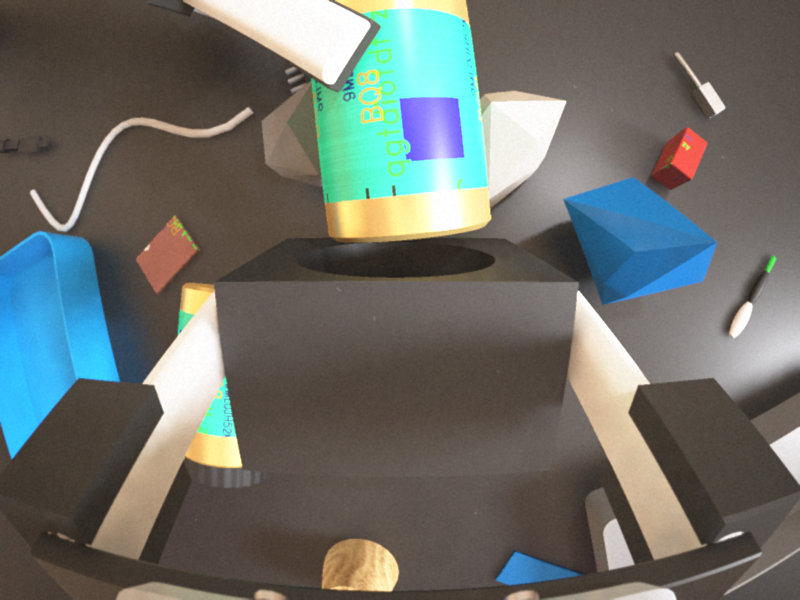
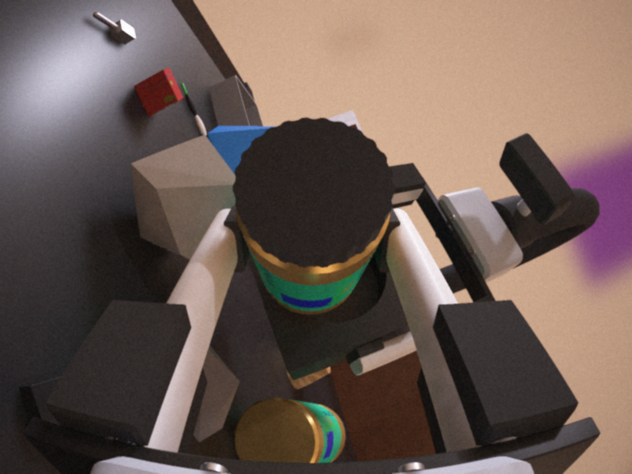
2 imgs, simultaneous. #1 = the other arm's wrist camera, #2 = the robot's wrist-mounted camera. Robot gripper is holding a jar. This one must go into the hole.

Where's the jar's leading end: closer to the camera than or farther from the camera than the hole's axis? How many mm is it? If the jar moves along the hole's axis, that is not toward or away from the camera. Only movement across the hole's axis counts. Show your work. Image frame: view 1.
View 1: leading end at [410, 230], hole at [395, 256]
View 2: leading end at [309, 267], hole at [334, 271]
Let g be the gap along the axis, d the offset away from view 1's camera, and s the offset to the right in view 1
s ≈ 5.2 mm
In view 1 it looks 9.8 mm out along the axis: 0.98 g + 0.17 d = 9.8
In view 2 it looks -15.8 mm across the axis (right is positive): -0.87 d - 0.49 s = -15.8
Solving: g = 7.4 mm, d = 15.2 mm
Answer: farther, 15.2 mm

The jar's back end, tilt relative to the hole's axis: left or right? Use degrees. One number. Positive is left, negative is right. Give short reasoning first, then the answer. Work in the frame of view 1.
Leading end at [410, 230]
50 mm back along its center line: [396, 100]
If it were straight, that would be at [410, 99]
The difference has a component of 14.1 px left
At about 2.69 px/mm, that's 14.1 / 2.69 = 5.2 mm
Its back end leans asin(5.2 / 50) = 6° that way, so its leading end points right
Answer: 6

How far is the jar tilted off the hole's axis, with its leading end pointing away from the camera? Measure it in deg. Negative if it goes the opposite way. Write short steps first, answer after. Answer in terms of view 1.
If it were straight, the jar would be seen about 83° from end-on
It's seen about 84° from end-on
Its back end leans 84 - 83 = 1° farther from the camera, so its leading end points closer to the camera
Answer: -1

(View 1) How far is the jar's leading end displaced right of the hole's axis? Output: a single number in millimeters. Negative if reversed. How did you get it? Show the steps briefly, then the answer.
Leading end at [410, 230], hole at [395, 256]
Gap along the axis ≈ 7.3 mm
Pushed straight in, it lands at [410, 249]
Its miss has a component of 14.1 px right
Scale that way ≈ 2.74 px/mm
Offset = 14.1 / 2.74 = 5.1 mm
Answer: 5.1

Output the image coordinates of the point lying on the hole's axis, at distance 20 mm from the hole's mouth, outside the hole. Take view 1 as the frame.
[395, 198]

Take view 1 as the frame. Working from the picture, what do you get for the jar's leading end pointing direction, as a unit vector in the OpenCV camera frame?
[0.10, 0.96, 0.25]

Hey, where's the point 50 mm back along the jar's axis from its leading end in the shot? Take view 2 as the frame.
[311, 237]

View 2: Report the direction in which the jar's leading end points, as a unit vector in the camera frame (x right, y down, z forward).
[-0.02, 0.37, 0.93]

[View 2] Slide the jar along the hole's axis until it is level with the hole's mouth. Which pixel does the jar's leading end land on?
[309, 271]

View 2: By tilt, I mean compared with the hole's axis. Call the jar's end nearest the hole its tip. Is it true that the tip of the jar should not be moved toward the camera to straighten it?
No

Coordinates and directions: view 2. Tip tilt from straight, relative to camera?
6° away from the camera.

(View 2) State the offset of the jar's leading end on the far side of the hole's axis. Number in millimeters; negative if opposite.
-1.6

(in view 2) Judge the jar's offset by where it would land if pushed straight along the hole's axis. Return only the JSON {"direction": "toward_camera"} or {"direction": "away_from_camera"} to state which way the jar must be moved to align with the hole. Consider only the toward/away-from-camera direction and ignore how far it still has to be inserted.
{"direction": "away_from_camera"}
